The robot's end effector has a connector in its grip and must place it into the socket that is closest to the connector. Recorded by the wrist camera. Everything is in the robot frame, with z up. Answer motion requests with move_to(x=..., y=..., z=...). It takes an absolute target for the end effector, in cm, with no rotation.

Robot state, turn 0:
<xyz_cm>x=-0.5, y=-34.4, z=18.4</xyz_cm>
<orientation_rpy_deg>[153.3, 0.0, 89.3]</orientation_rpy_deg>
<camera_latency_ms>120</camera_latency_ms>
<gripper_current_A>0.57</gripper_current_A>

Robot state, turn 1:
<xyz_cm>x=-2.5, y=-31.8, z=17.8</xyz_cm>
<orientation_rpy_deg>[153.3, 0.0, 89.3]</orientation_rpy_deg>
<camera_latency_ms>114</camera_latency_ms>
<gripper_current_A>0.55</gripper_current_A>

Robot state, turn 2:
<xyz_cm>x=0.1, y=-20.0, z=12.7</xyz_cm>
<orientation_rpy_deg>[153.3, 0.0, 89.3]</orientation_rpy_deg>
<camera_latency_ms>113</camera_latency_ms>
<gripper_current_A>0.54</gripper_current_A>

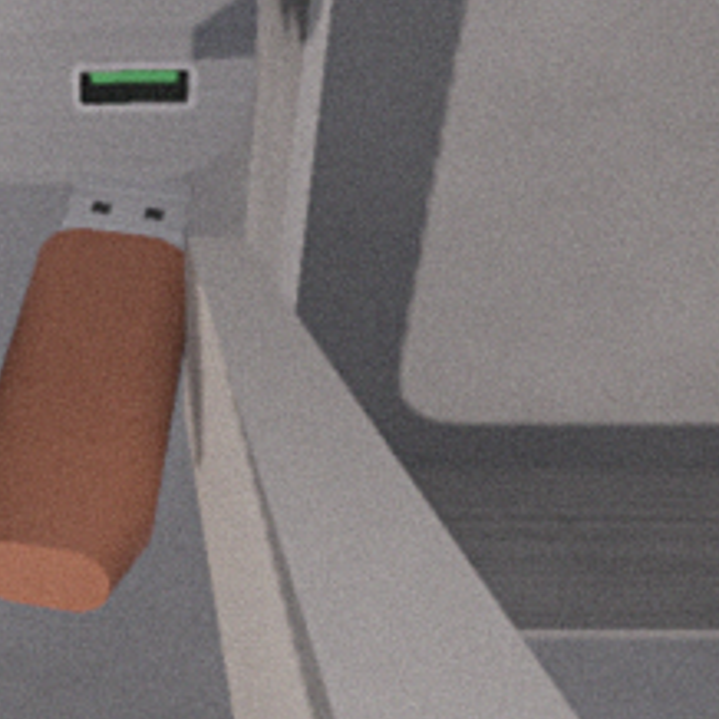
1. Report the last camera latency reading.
113 ms
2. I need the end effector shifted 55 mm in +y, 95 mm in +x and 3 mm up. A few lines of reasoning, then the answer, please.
Now at x=0.1, y=-20.0, z=12.7
Move by x=9.5, y=5.5, z=0.3
x: 0.1 + 9.5 = 9.6
y: -20.0 + 5.5 = -14.5
z: 12.7 + 0.3 = 13.0
So: move_to(x=9.6, y=-14.5, z=13.0)
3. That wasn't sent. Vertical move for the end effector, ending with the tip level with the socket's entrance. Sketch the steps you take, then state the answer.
Now at x=0.1, y=-20.0, z=12.7
Move by x=0.0, y=0.0, z=-1.6
x: 0.1 + 0.0 = 0.1
y: -20.0 + 0.0 = -20.0
z: 12.7 - 1.6 = 11.1
So: move_to(x=0.1, y=-20.0, z=11.1)
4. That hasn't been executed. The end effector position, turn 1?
x=-2.5, y=-31.8, z=17.8
